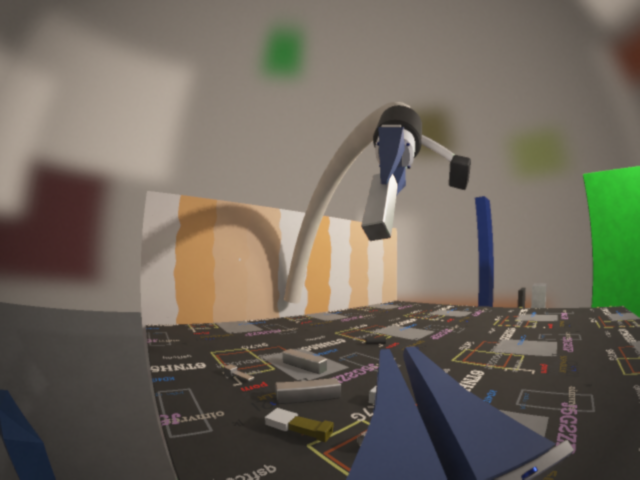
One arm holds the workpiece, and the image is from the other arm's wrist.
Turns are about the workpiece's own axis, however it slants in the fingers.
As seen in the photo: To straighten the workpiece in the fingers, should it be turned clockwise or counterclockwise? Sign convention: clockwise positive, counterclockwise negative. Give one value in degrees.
17

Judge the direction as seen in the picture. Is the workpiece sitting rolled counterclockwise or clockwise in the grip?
Counterclockwise

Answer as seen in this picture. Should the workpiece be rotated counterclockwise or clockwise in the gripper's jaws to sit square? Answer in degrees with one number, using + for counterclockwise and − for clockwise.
-17
